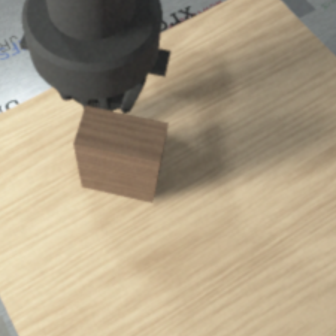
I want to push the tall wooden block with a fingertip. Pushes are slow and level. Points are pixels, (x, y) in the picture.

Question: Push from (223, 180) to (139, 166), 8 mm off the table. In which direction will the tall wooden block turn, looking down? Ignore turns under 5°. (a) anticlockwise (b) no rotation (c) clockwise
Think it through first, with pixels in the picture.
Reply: In the picture, it goes mostly left.
The center of mass is at (121, 157). Projected to the push's height, it's at (121, 174).
The push's line passes above the center of mass.
Pushing left, above the center of mass, turns it counterclockwise.
Answer: a
